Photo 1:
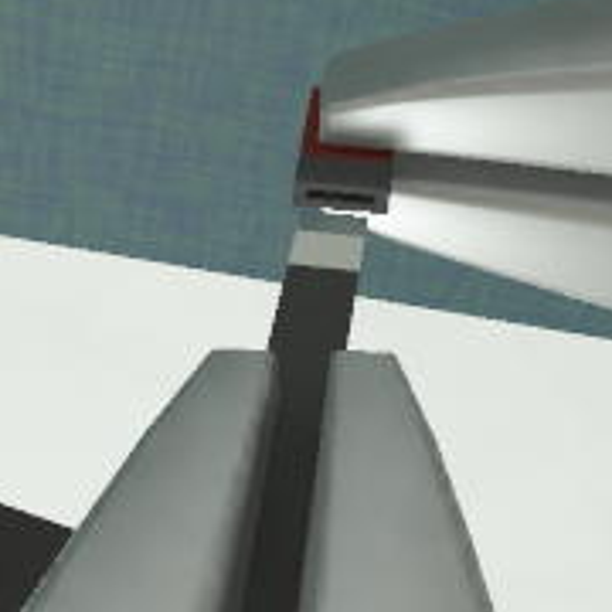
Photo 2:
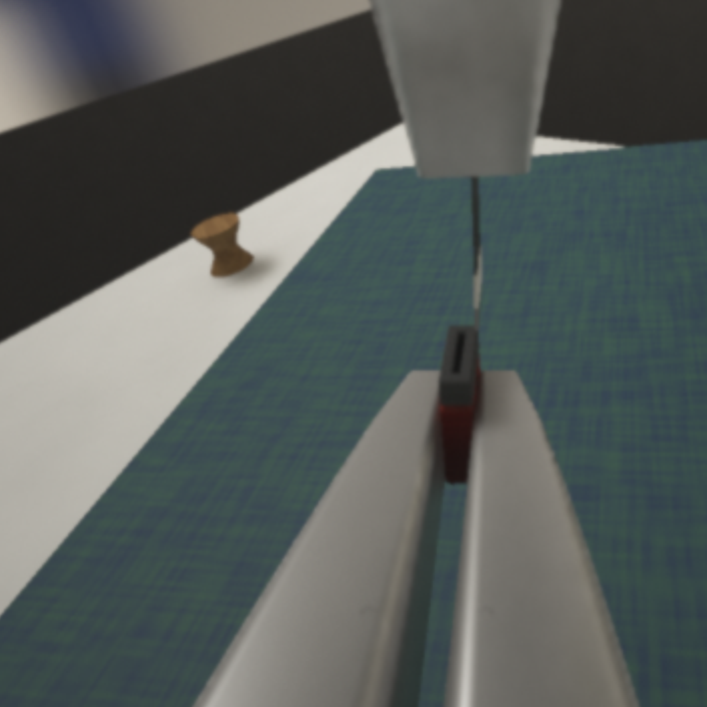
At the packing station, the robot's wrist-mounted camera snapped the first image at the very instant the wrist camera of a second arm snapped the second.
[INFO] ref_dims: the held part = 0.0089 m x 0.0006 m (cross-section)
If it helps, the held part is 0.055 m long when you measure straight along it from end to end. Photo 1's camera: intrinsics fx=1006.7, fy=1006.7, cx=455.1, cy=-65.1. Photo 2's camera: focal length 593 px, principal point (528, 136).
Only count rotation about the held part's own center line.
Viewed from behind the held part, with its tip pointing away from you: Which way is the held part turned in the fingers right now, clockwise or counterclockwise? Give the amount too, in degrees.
4 degrees clockwise
